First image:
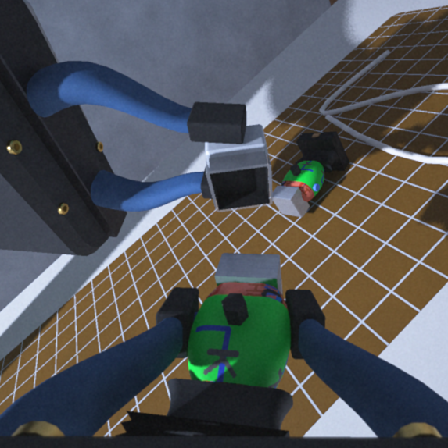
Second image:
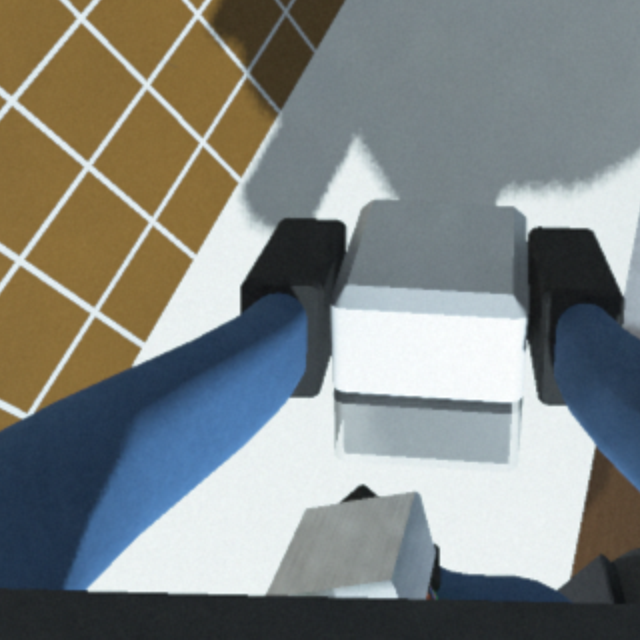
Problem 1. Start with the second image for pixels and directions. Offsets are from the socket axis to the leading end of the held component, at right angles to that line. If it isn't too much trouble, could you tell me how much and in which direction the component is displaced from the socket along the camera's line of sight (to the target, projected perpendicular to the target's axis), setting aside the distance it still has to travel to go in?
2.3 mm away from the camera

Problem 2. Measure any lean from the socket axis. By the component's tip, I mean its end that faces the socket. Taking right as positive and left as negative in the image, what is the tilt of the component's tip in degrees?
-14.0°

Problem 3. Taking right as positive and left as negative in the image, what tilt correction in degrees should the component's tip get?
14.0°

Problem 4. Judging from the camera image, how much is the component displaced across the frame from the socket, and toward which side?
12.5 mm toward the left

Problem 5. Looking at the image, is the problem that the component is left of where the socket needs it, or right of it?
It's left of it.

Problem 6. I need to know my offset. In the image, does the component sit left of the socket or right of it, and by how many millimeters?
Left of it, 12.5 mm

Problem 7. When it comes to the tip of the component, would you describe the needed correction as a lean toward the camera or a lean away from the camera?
Toward
